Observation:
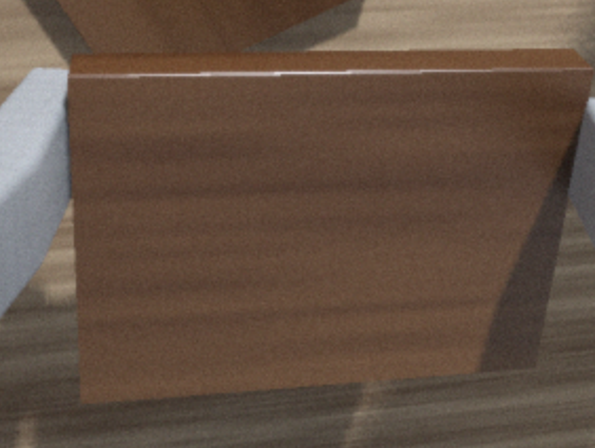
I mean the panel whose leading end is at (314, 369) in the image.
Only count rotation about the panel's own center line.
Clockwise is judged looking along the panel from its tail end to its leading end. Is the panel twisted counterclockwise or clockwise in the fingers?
counterclockwise

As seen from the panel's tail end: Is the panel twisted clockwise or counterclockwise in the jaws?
counterclockwise

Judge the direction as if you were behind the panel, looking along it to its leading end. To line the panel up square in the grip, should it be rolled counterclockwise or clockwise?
clockwise
